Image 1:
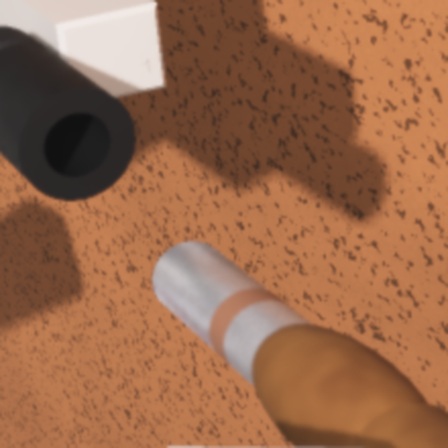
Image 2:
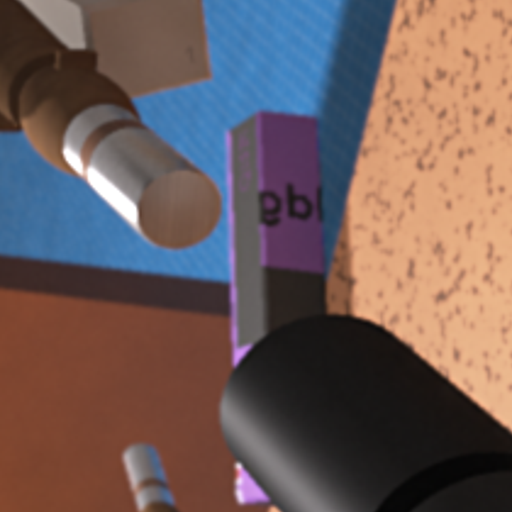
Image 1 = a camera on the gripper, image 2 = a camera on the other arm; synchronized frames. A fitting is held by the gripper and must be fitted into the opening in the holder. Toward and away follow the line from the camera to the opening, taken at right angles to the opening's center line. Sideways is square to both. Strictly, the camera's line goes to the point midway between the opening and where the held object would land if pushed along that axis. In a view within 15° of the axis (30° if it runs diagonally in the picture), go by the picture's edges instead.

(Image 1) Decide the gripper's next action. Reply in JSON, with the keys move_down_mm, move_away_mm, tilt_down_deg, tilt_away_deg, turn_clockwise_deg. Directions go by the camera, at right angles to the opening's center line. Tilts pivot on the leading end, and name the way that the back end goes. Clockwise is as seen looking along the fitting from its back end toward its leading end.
{"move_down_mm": -2.4, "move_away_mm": -3.3, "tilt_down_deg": 2, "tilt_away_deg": 0, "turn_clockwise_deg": 0}

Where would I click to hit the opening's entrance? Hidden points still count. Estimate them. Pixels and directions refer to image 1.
(77, 145)

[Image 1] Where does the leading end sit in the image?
(187, 275)

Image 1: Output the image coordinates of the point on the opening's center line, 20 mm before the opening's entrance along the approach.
(166, 222)

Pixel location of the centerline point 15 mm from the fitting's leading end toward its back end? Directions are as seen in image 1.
(282, 355)

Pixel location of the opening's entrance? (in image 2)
(321, 404)

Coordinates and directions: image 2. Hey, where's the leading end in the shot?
(179, 210)

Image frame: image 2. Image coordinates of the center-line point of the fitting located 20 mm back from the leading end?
(89, 129)

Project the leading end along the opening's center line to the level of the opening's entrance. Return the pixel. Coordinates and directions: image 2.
(330, 348)

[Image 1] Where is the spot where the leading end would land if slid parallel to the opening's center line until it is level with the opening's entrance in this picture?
(82, 179)
